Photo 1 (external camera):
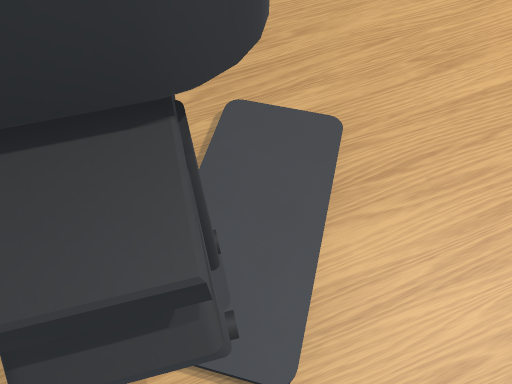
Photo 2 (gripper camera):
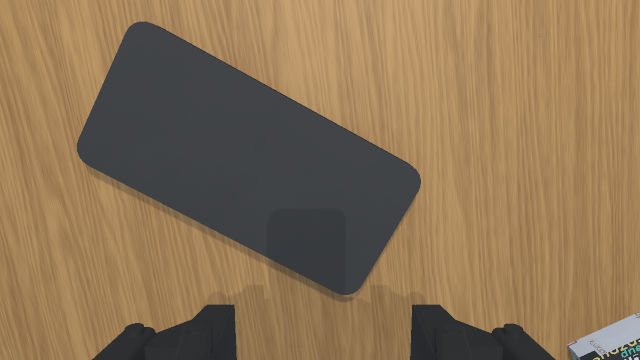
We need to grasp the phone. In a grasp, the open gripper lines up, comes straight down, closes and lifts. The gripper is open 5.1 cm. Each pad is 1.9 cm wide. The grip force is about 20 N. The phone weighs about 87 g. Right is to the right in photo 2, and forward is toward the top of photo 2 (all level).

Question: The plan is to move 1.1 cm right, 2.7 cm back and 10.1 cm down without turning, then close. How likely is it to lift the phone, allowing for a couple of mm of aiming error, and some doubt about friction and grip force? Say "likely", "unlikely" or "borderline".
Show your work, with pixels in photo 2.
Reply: Open fingertips: (296, 279) and (394, 279)
Their height above the table: 0.5 cm
Way in: a finger hits the phone at (295, 265).
Answer: unlikely

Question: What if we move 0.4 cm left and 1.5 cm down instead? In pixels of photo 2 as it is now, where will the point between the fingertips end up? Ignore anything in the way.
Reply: (311, 310)

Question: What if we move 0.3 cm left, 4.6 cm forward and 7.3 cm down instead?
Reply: (317, 146)
